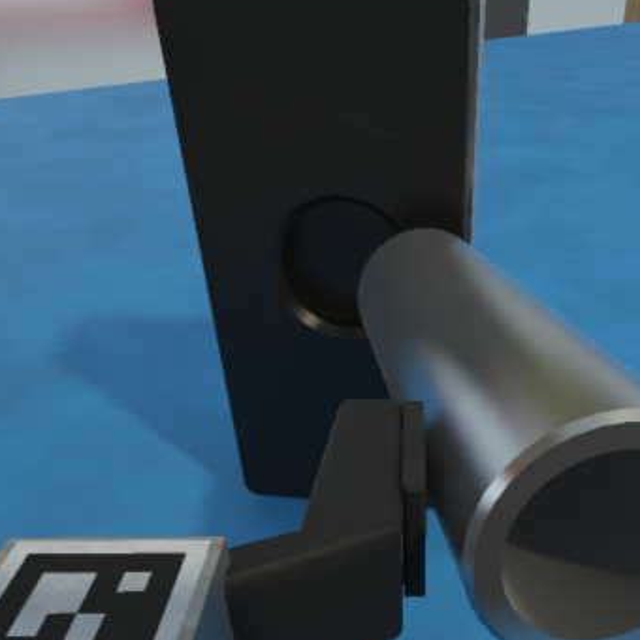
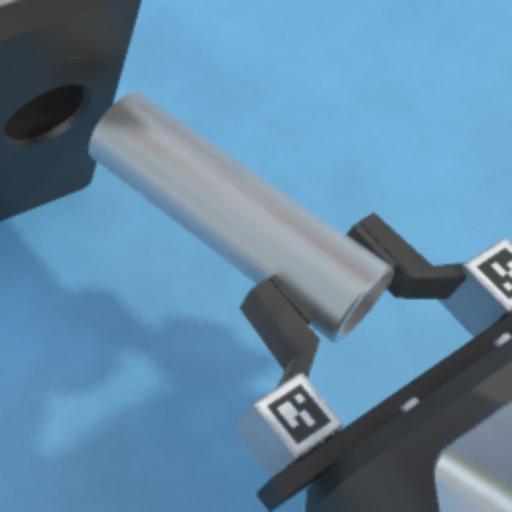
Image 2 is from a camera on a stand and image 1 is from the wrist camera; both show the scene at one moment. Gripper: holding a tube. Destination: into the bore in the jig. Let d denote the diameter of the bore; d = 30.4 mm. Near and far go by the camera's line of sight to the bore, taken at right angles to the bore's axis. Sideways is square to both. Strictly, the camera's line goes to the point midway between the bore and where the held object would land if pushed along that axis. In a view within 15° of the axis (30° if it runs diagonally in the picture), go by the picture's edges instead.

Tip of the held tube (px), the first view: (423,296)
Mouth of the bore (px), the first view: (343,271)
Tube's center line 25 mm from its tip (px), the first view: (448,330)
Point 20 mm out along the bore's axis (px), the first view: (323,308)
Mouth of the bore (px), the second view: (47,116)
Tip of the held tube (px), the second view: (117,125)
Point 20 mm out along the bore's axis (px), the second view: (74,163)
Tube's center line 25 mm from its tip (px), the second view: (174,167)
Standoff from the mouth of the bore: 13 mm
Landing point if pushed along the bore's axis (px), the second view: (99,96)
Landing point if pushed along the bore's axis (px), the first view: (430,273)

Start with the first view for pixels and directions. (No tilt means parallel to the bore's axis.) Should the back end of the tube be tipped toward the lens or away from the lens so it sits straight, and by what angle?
Away from the lens, 16°

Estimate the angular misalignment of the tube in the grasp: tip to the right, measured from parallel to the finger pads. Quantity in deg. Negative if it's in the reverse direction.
-10

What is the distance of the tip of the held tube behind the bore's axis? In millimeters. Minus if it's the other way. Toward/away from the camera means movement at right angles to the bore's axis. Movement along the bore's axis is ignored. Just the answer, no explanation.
-8

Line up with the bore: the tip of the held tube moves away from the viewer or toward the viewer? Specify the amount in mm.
8 mm away

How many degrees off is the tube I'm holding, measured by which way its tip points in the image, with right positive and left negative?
-12°

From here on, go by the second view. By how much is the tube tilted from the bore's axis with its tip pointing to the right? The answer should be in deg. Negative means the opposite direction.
-20

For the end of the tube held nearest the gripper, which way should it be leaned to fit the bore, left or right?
left
